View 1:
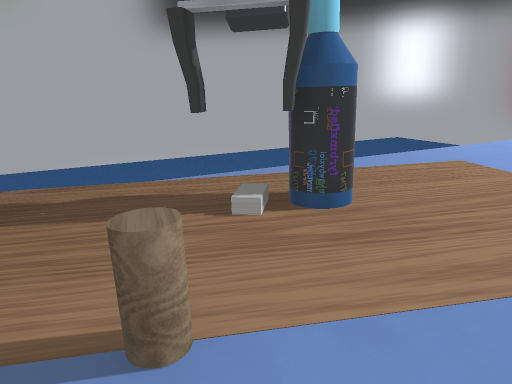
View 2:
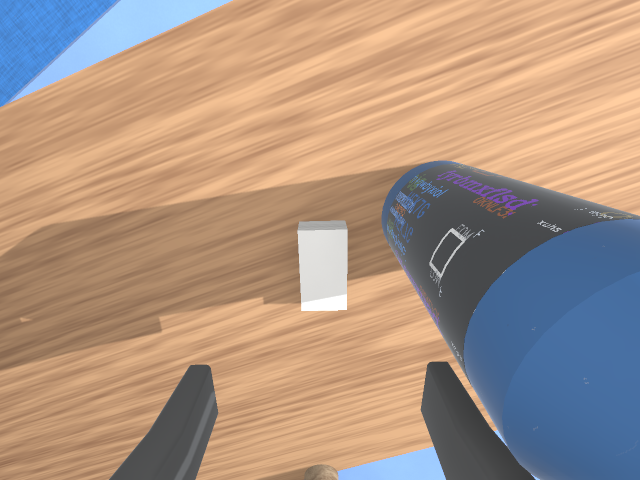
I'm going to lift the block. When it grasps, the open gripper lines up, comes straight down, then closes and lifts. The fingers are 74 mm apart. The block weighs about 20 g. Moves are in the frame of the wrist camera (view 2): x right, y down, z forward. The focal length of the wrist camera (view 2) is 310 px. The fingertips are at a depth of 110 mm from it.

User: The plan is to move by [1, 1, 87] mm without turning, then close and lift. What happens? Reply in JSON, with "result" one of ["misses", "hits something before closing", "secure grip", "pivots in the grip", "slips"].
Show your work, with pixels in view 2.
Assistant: Open fingertips: [263, 325] and [379, 323]
Their height above the table: 10 mm
Way in: clear.
Between the pads: nothing. They close 3 mm to the side of it.
Answer: {"result": "misses"}
